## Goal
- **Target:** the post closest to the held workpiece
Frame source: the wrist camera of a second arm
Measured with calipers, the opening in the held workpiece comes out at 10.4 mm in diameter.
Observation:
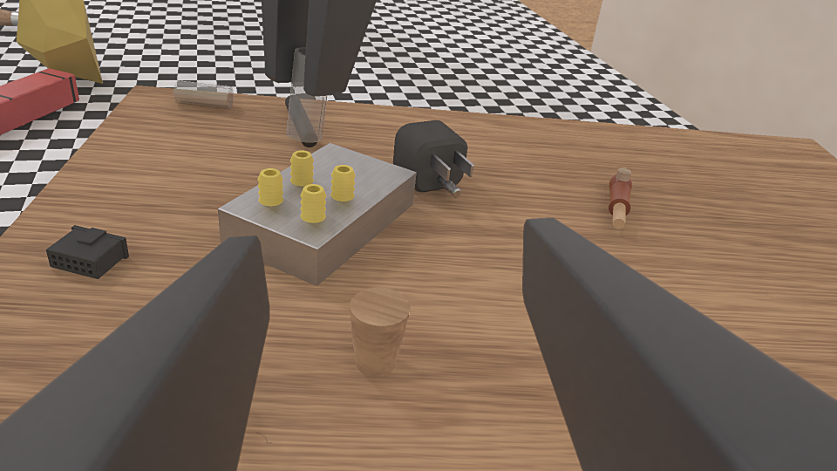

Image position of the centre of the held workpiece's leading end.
(304, 136)
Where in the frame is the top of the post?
(313, 188)
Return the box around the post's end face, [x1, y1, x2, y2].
[303, 184, 323, 193]
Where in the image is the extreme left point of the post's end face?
(303, 188)
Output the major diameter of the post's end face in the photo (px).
20
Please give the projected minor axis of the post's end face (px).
10
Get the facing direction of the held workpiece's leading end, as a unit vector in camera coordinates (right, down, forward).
[-0.19, 0.87, 0.46]
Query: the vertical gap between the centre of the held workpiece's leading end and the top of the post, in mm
24
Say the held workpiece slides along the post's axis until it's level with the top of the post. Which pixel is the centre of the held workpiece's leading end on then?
(303, 193)
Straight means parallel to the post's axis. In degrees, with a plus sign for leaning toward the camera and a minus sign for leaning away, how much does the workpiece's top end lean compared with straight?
-4.3°
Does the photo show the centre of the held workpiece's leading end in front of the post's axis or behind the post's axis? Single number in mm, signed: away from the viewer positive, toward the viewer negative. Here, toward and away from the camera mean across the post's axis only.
-4
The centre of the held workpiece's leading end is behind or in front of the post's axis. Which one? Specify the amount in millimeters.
4 mm in front
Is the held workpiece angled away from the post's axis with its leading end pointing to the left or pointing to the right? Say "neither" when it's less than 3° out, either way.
Left
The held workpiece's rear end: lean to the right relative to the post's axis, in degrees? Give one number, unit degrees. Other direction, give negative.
6.0
